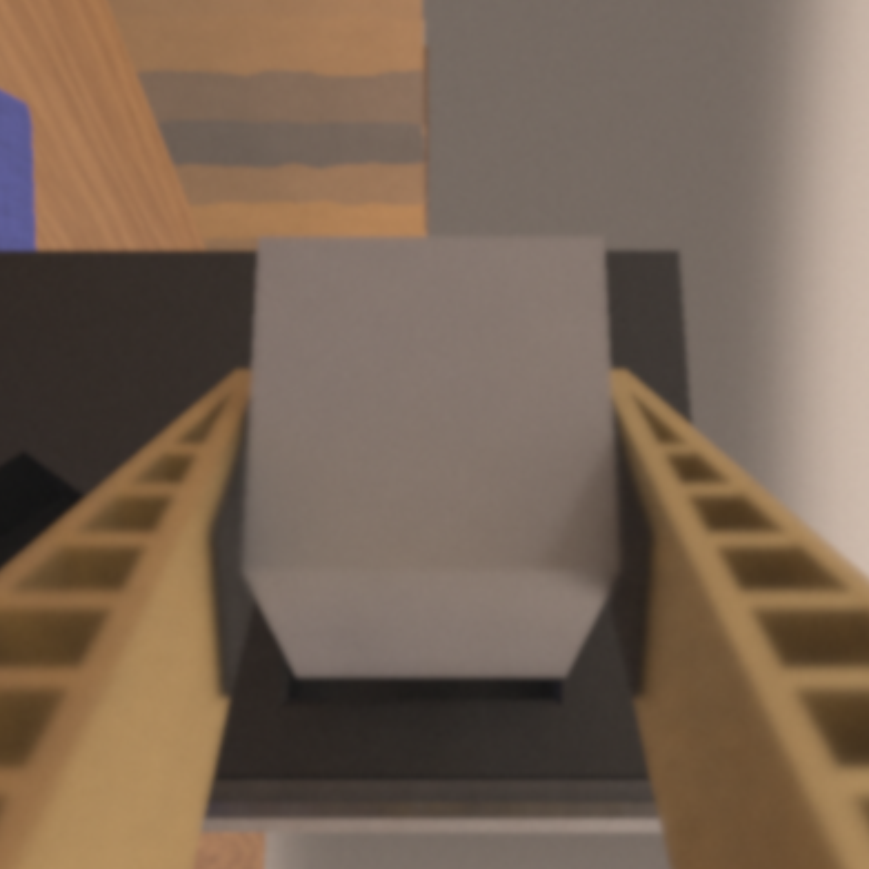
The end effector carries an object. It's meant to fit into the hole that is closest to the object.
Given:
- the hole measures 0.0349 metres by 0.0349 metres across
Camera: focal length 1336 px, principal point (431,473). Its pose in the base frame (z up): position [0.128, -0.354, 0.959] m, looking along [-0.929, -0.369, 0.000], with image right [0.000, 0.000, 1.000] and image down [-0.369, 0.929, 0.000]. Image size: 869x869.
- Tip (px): (431,547)
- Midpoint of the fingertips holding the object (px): (431,437)
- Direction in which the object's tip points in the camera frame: [0.00, 0.33, 0.94]
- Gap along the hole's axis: 10.1 mm
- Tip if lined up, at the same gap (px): (420,547)
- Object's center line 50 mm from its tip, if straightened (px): (431,395)
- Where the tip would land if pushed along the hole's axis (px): (431,568)
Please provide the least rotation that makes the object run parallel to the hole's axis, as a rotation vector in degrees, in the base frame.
[0, 0, 0]
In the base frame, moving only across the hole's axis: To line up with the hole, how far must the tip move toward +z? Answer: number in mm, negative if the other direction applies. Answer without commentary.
-1.3
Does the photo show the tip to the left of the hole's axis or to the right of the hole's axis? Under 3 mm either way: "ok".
ok
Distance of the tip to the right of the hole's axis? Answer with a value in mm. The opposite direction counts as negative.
+1.3
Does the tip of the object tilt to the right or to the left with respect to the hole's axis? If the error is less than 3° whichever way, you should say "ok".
ok
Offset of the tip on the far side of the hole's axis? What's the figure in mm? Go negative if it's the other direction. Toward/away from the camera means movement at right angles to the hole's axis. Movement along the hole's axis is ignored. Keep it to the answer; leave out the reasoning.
0.0
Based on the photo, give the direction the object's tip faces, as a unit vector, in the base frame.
[-1.00, -0.04, 0.00]
